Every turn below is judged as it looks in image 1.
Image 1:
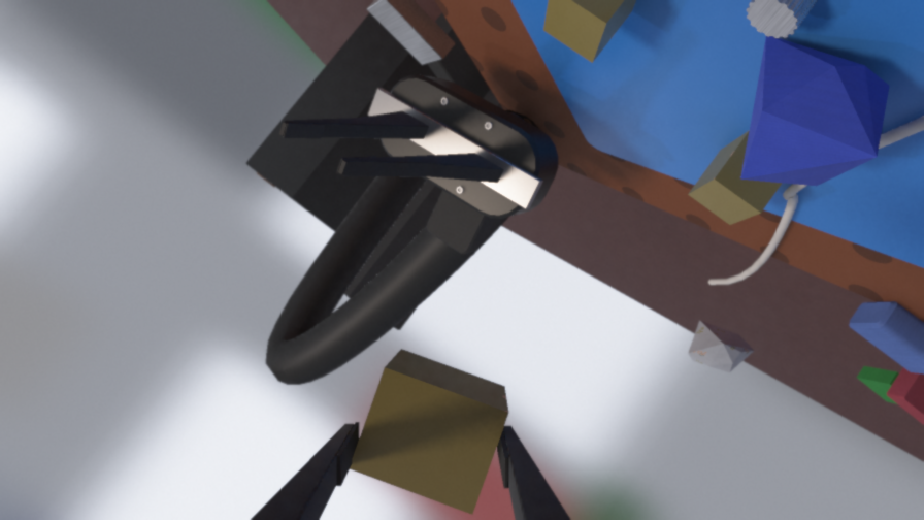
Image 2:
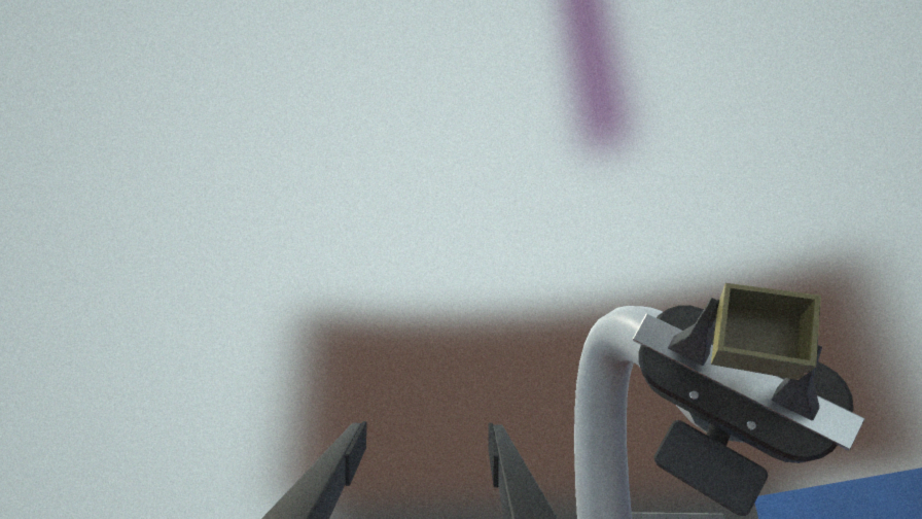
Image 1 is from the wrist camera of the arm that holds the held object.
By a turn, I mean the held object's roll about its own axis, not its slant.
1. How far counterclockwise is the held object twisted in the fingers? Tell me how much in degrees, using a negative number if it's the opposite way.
-18.8
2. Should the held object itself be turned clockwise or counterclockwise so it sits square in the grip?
Counterclockwise
